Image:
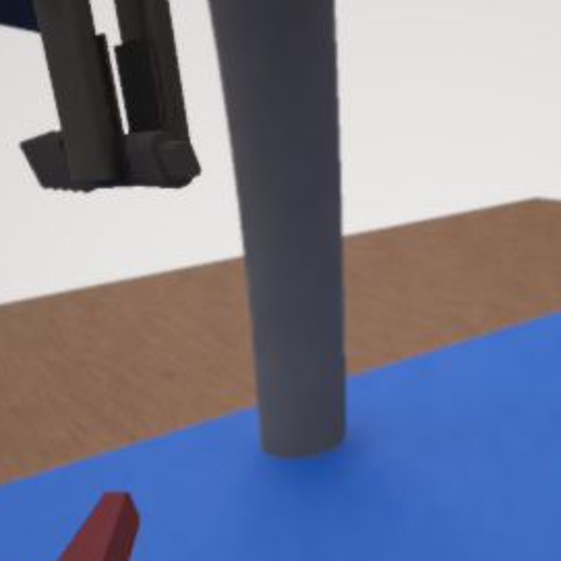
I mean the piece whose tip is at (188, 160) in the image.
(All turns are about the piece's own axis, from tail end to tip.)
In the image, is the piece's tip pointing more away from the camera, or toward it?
toward

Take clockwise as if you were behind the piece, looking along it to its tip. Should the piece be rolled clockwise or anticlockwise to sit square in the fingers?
anticlockwise

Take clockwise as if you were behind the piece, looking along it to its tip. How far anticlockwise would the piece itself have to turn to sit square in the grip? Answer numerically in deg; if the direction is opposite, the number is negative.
17
